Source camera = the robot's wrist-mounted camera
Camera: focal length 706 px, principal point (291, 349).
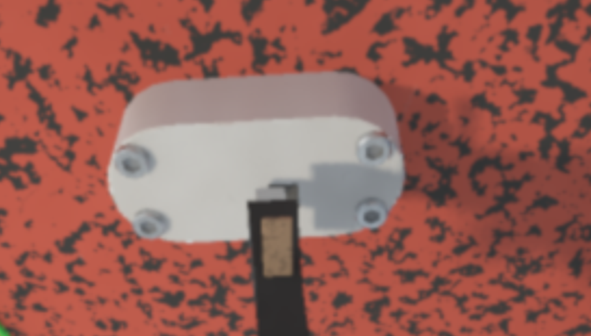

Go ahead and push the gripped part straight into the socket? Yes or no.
No. Tilt the gripped part's back end 3° left and 5° away from the camera, pivoting on its tip. Turn it 3° counterclockwise, as seen from its back end. Move the gripped part 0.24 cm right and 0.19 cm away from the camera. Then slide it straight in.
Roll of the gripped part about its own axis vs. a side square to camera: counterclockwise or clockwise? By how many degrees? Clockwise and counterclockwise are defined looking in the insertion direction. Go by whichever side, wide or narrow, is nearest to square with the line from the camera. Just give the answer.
Clockwise, 3°
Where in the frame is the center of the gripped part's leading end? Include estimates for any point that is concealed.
(270, 195)
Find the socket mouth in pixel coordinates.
(283, 196)
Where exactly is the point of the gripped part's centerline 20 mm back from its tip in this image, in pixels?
(276, 268)
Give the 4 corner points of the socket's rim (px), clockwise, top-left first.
(267, 185), (298, 183), (299, 207), (270, 209)
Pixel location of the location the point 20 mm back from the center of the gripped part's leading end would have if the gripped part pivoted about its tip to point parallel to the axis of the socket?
(267, 277)
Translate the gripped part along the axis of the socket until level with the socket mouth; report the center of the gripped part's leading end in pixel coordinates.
(270, 187)
